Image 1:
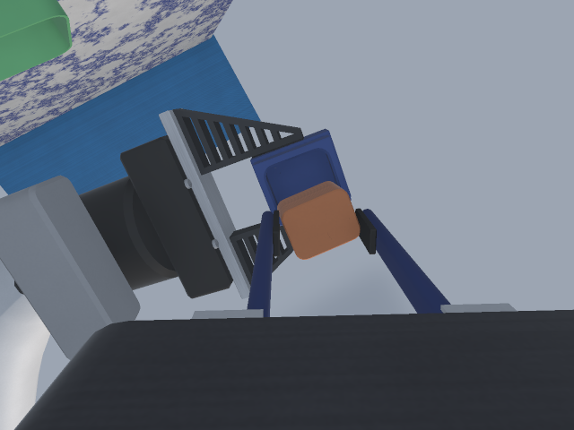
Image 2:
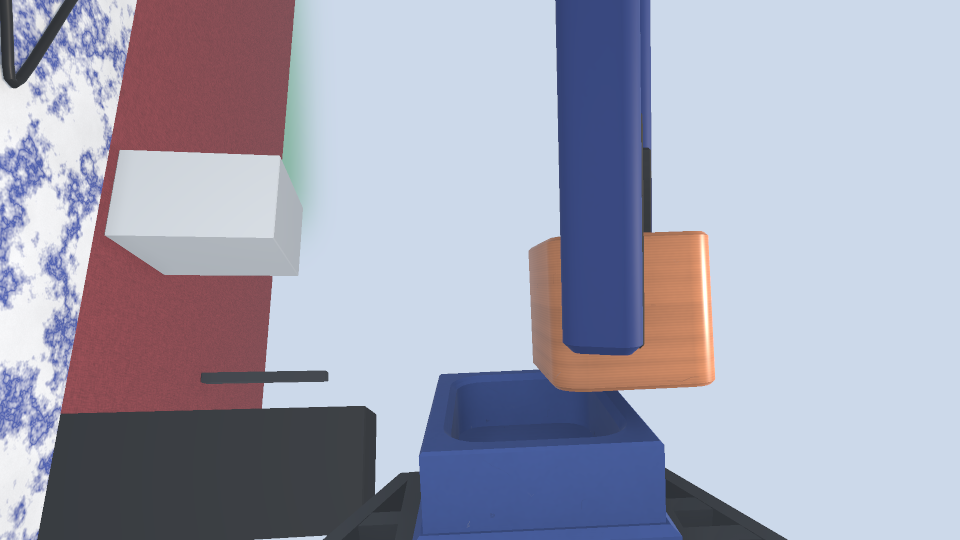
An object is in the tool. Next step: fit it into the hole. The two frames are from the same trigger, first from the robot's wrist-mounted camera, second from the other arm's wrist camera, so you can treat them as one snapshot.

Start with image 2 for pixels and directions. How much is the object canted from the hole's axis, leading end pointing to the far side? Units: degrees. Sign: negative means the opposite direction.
-6
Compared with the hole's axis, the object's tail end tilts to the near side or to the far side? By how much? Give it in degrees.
6 degrees to the far side
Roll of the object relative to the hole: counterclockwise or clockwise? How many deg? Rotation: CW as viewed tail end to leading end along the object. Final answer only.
2 degrees counterclockwise
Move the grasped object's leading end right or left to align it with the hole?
Left
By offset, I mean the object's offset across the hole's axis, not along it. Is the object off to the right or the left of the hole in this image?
The right
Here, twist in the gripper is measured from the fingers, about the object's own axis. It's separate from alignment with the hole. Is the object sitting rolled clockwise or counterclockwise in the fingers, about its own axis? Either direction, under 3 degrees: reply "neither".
Counterclockwise
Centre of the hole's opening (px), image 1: (302, 183)
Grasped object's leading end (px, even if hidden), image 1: (312, 213)
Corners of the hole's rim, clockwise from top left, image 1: (262, 170), (325, 147), (341, 195), (281, 217)
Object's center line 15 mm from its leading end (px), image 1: (319, 221)
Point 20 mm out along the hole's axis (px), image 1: (305, 192)
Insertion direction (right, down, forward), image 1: [-0.01, -0.27, 0.96]
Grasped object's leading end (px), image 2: (612, 372)
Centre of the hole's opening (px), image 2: (527, 400)
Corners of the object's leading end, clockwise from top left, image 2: (533, 362), (649, 357), (721, 385), (561, 393)
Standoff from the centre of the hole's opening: 4.1 mm
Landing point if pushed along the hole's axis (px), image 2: (613, 397)
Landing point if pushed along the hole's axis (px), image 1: (312, 210)
